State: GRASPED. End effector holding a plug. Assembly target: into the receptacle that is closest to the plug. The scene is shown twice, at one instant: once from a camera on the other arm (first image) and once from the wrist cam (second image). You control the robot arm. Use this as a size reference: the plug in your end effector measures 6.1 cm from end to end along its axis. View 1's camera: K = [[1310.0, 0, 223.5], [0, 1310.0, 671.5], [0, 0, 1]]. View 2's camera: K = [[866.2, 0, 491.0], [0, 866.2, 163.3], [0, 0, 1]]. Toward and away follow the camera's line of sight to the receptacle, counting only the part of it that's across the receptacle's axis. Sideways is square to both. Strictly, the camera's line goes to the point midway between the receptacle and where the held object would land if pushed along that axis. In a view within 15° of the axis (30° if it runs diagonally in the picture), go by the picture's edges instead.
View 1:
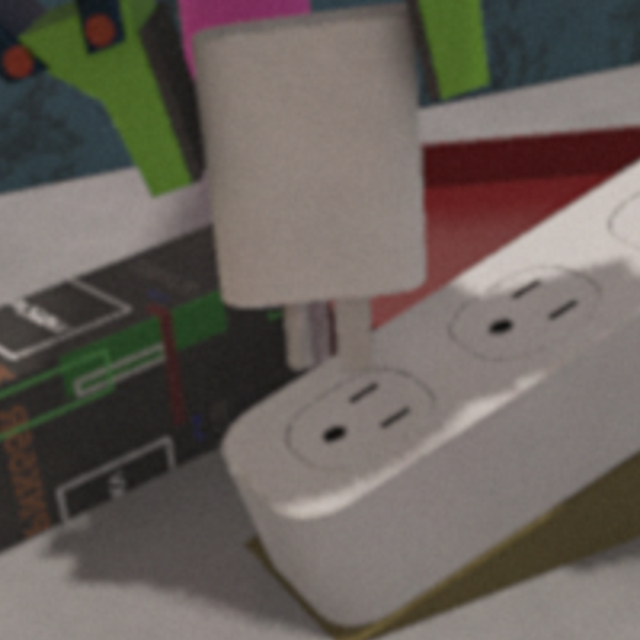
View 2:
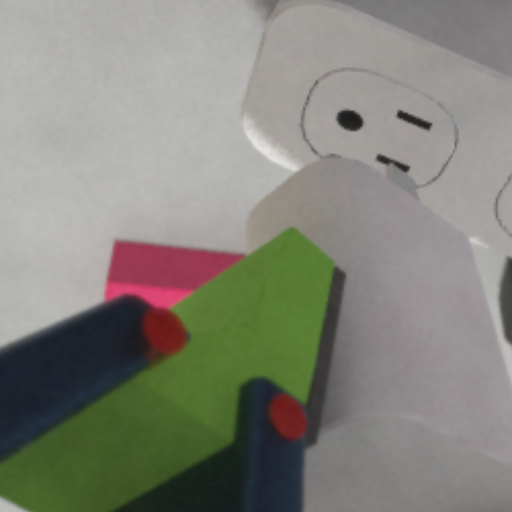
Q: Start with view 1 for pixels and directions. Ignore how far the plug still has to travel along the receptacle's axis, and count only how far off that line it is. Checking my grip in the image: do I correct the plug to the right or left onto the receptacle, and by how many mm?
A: Right, 1.4 mm
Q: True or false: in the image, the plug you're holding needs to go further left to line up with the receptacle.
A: False
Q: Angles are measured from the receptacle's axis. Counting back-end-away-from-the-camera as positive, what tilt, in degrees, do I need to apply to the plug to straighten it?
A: -15 degrees
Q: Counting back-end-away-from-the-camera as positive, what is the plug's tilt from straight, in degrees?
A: 15 degrees
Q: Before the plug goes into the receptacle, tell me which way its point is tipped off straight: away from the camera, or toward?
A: Toward
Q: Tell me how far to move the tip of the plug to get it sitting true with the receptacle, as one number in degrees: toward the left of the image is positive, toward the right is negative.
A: -15°
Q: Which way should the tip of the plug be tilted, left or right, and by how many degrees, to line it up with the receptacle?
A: Right, 15 degrees
